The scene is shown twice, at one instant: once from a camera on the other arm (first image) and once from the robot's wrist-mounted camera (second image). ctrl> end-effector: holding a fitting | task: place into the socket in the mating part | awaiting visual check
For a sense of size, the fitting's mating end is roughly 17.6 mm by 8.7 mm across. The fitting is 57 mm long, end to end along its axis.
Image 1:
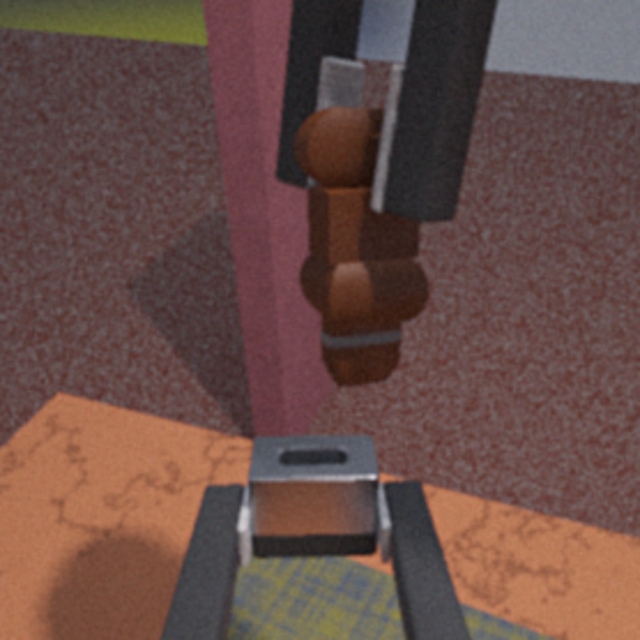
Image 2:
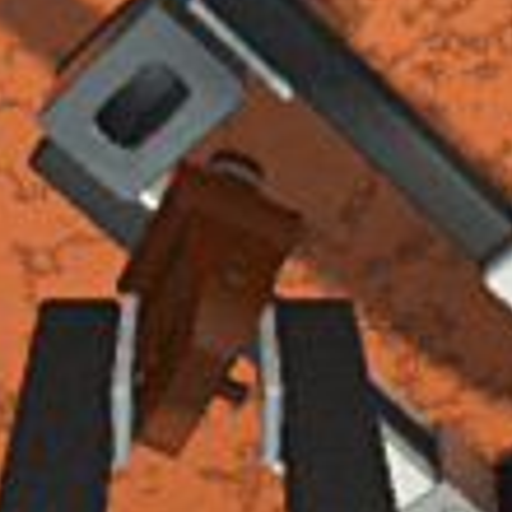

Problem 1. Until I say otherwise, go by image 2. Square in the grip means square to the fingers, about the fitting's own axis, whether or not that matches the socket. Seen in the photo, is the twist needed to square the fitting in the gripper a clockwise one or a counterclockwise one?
It's a counterclockwise twist.
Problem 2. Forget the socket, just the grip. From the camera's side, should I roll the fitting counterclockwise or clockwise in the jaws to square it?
counterclockwise
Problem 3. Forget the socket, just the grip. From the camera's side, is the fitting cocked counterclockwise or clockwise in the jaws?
clockwise
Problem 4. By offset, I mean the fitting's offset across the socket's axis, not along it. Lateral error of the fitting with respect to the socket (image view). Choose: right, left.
Right
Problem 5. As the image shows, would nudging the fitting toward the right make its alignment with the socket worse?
Yes
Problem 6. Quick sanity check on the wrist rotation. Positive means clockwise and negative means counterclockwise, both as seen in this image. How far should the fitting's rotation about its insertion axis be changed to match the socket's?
18°
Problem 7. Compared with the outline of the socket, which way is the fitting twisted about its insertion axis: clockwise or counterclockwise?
It's twisted counterclockwise.
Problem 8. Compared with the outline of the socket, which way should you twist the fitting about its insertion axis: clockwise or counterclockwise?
Twist it clockwise.
